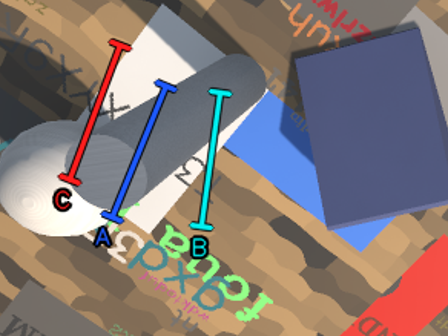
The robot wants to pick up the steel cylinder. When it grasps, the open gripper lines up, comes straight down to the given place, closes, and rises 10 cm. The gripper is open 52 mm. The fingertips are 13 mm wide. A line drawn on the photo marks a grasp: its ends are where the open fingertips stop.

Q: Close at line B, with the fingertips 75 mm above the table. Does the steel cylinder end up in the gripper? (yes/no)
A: no
